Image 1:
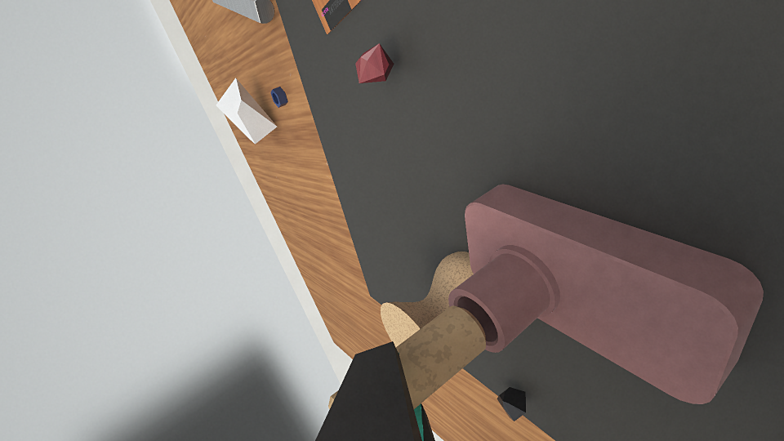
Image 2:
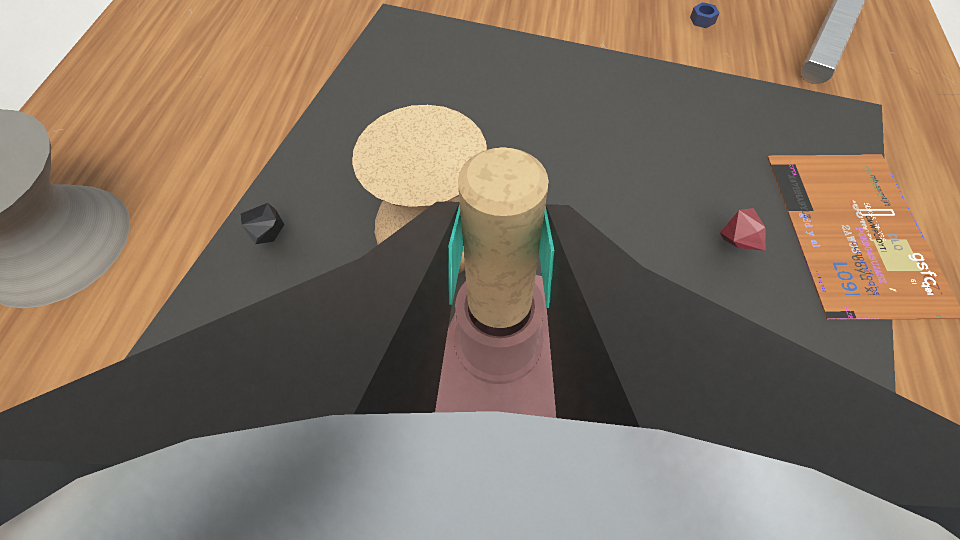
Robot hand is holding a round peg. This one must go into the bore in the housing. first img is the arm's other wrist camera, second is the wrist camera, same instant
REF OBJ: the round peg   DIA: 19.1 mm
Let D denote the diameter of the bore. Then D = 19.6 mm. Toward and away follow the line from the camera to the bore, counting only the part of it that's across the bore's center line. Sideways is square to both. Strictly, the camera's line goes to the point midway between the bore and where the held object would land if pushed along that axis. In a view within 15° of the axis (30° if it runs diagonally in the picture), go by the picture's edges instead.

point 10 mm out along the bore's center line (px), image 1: (455, 336)
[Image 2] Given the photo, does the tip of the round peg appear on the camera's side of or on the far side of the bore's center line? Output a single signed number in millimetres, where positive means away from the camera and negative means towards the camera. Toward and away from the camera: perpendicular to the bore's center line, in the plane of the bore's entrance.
-0.2
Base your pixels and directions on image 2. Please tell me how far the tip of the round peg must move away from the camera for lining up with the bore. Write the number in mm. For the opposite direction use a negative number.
0.2
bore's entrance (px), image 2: (499, 305)
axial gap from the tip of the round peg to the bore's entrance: 2.7 mm
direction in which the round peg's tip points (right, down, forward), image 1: [0.79, -0.46, 0.40]
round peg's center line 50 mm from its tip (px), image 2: (502, 193)
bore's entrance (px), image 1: (474, 320)
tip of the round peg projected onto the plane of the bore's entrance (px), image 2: (499, 306)
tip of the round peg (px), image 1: (470, 325)
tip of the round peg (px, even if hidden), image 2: (499, 302)
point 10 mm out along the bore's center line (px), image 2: (500, 290)
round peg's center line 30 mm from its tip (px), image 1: (406, 375)
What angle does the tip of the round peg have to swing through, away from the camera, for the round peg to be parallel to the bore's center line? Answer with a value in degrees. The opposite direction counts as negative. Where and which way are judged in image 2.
2.2
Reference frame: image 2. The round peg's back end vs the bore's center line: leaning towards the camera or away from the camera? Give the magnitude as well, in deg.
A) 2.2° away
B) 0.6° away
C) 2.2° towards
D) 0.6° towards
A
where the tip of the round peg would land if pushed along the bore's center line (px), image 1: (475, 321)
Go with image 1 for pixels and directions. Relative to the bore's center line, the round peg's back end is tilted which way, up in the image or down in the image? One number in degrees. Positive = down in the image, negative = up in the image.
-1.3
